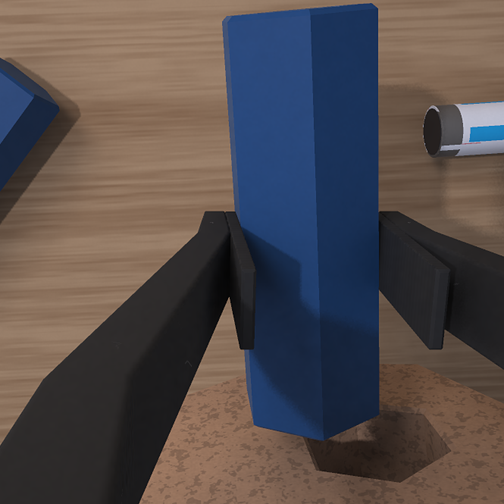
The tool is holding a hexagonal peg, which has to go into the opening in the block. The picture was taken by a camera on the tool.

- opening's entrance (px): (374,437)
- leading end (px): (310,404)
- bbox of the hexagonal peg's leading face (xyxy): [252, 375, 371, 439]
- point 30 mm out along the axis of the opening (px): (362,318)
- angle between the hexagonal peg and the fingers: 87 degrees
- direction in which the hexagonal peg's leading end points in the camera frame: [0.09, 0.95, 0.31]
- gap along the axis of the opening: 9.8 mm
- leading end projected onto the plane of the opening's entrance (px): (314,442)
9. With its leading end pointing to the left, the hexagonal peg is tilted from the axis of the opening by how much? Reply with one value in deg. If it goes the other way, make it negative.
4
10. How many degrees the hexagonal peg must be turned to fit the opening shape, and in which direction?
2° counterclockwise
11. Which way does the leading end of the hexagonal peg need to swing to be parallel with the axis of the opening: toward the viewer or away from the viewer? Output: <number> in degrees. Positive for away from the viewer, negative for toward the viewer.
-2
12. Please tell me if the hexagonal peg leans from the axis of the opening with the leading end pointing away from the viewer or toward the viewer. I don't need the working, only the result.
away
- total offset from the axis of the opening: 13.7 mm
